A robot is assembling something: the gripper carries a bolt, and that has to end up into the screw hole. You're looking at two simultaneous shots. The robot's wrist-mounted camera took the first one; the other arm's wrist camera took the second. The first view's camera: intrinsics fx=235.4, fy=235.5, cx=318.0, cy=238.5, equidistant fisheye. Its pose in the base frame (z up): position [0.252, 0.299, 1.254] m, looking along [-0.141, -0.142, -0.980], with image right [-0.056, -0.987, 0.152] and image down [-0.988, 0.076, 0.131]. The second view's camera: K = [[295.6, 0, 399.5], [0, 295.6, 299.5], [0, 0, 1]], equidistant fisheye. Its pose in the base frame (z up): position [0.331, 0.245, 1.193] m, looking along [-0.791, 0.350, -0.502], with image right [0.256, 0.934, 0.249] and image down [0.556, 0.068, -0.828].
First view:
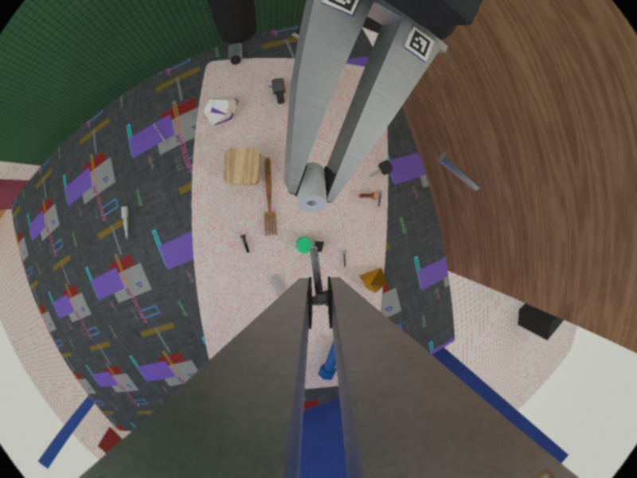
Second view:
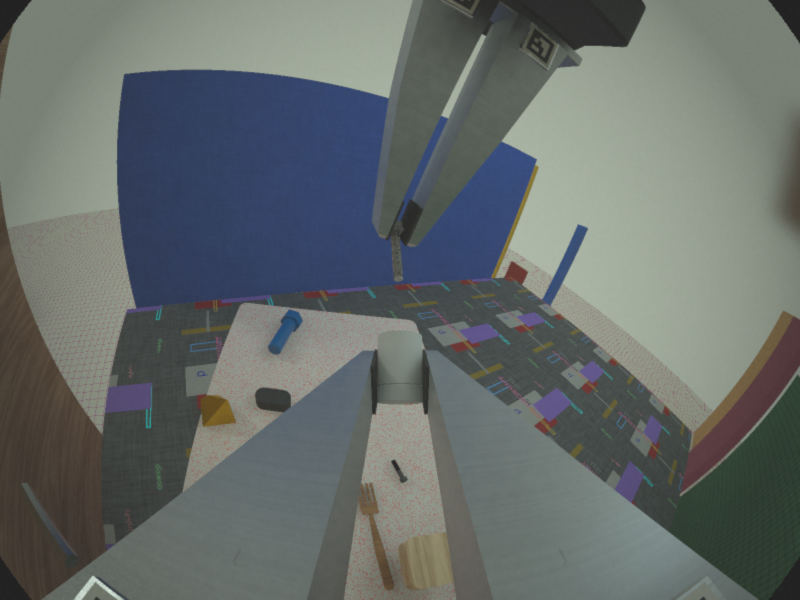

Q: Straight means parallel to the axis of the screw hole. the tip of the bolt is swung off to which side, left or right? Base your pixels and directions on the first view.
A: left
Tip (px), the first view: (313, 248)
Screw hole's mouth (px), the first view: (312, 204)
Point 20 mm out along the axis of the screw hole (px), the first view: (313, 237)
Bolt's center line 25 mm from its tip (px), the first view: (319, 297)
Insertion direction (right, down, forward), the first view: [-0.05, -0.90, 0.43]
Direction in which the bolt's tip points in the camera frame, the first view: [-0.12, -0.90, 0.43]
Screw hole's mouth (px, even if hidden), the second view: (399, 337)
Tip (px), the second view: (398, 279)
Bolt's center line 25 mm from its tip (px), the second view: (394, 229)
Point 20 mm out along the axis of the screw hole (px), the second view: (399, 288)
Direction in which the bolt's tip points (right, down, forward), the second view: [0.07, 0.92, -0.38]
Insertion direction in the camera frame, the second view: [0.00, 0.91, -0.41]
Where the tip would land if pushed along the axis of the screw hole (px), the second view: (398, 338)
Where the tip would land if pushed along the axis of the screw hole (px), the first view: (311, 206)
